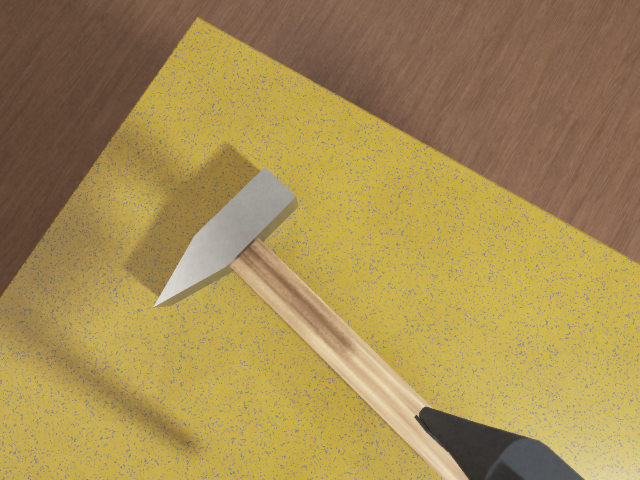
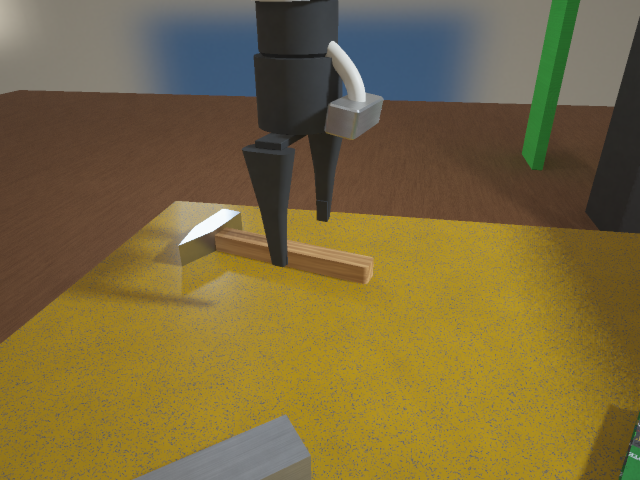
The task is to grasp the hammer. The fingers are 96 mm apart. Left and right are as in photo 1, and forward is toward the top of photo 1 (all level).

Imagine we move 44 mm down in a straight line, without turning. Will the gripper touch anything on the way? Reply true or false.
true
